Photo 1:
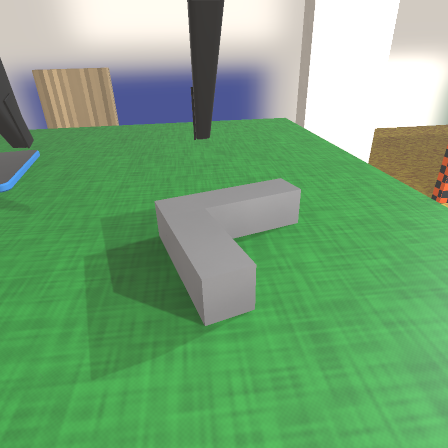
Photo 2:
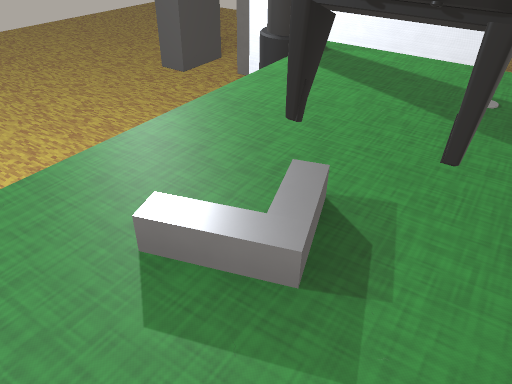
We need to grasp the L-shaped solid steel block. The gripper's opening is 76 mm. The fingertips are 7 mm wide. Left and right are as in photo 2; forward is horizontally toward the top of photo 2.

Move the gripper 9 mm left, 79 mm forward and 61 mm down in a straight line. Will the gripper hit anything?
No
